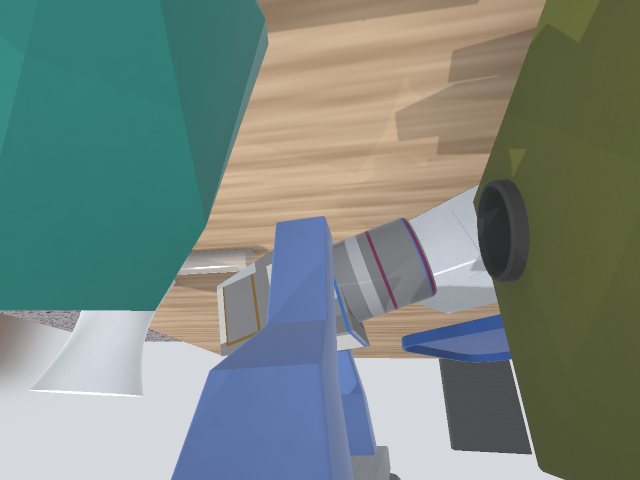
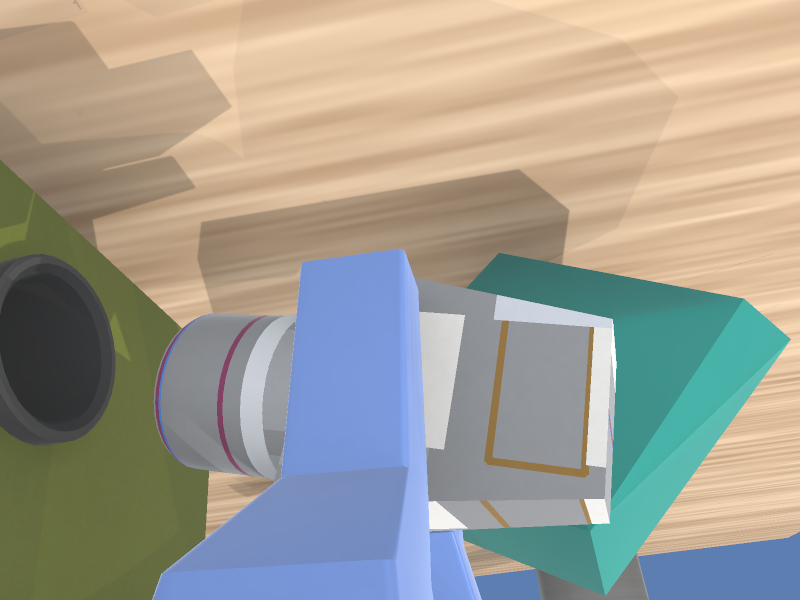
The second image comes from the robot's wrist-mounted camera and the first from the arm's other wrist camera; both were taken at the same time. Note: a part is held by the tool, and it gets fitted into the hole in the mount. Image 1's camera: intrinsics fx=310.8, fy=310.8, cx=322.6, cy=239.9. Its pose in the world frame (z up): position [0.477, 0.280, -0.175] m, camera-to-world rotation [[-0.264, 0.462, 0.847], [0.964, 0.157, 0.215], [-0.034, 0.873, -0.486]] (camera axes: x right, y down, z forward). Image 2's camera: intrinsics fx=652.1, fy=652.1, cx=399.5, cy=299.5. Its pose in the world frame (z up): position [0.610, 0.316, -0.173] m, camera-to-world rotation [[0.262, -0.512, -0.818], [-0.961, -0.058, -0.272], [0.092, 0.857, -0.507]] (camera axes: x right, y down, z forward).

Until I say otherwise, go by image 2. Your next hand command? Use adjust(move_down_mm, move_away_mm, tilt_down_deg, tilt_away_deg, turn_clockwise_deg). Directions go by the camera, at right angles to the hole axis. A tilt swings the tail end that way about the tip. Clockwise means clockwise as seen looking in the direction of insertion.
adjust(-8.5, -0.3, -11, 14, 0)
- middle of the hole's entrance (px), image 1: (492, 231)
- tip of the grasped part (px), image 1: (419, 255)
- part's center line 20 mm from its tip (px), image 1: (337, 285)
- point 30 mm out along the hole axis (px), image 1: (365, 240)
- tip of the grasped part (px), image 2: (205, 389)
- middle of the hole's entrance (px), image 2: (62, 346)
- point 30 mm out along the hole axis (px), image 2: (287, 304)
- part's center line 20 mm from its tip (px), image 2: (351, 401)
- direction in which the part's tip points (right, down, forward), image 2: [-0.93, -0.02, 0.36]
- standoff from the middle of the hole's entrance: 18 mm
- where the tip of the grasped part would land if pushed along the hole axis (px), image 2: (74, 412)
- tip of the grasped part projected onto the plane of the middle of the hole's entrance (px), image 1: (505, 250)
